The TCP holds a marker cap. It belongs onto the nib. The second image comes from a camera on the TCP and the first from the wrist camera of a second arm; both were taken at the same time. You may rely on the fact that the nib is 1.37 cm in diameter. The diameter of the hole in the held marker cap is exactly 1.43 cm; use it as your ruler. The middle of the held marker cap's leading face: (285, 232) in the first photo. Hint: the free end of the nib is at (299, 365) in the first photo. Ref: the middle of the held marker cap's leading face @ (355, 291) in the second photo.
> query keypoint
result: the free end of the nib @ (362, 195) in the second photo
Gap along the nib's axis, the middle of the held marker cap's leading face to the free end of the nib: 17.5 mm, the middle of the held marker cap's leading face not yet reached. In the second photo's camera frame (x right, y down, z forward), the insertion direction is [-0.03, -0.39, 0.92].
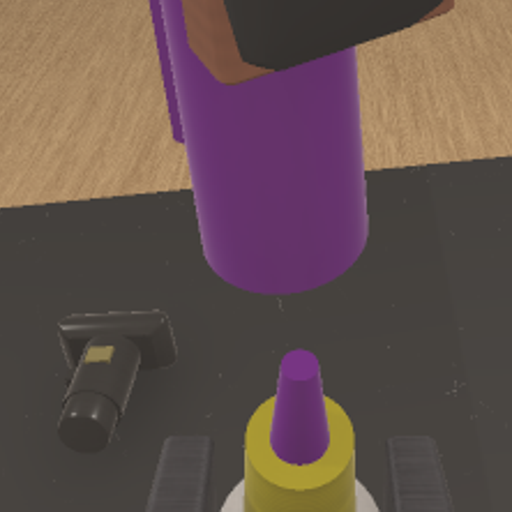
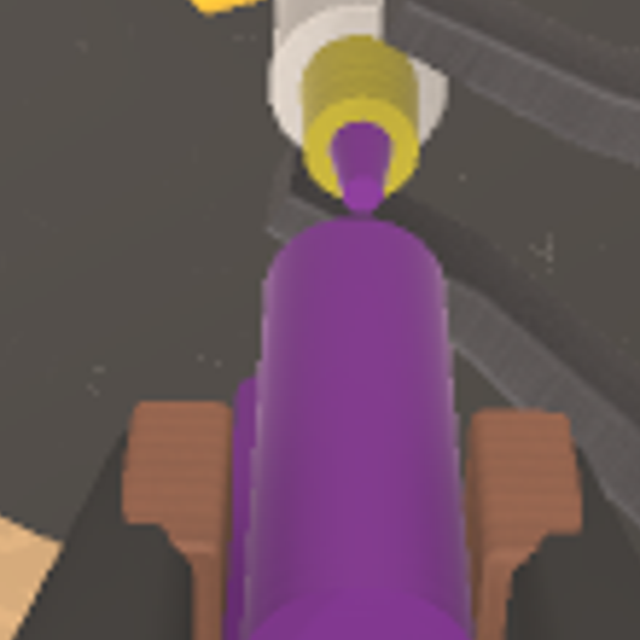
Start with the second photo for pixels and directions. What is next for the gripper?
Swing the marker cap's tail end 6° closer to the camera, pivoting on its leading end. Shift the marker cap 1.0 mm right and 1.1 mm closer to the camera. Then guide it straight on.
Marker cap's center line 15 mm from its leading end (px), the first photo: (270, 107)
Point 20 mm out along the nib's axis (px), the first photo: (299, 213)
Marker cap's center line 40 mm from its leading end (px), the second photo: (357, 610)
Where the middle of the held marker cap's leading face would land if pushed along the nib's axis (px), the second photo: (353, 205)
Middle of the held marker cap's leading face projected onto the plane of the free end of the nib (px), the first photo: (286, 362)

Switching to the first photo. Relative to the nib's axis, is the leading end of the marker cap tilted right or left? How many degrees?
Right, 5°

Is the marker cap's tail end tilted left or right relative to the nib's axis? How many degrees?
Left, 5°
